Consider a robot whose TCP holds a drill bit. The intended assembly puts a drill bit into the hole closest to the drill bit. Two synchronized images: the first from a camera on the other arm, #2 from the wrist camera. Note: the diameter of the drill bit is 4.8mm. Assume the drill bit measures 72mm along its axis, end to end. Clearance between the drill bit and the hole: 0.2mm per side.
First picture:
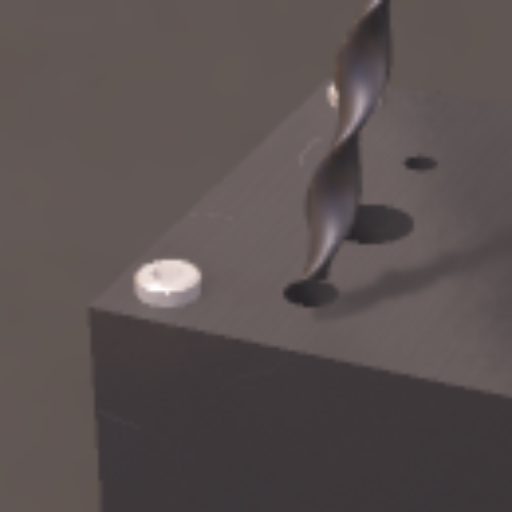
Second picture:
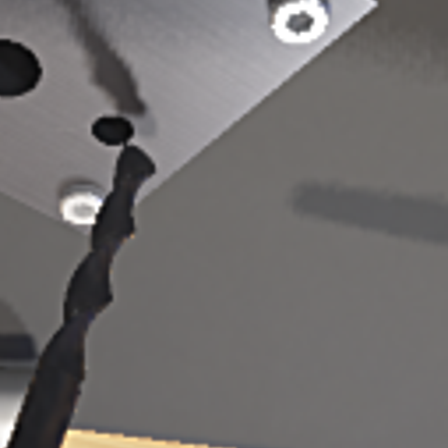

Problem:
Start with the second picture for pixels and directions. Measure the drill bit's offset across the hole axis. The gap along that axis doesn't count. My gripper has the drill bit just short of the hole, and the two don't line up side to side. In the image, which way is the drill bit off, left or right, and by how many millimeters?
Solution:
Right, 3.4 mm

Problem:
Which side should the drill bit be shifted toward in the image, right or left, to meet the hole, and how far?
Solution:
Left, 3.4 mm

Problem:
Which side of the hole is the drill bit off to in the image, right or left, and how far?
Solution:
Right, 3.4 mm

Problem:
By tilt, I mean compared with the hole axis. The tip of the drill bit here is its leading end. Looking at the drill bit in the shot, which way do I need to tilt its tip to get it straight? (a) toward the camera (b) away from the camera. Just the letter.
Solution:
a

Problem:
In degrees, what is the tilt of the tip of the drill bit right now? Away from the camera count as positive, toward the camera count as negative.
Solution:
+16°

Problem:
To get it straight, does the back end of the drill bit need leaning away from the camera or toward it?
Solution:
Away from the camera

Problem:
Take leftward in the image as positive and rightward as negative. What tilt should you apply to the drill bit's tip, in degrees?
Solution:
9°

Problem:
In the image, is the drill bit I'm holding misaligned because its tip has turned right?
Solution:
Yes
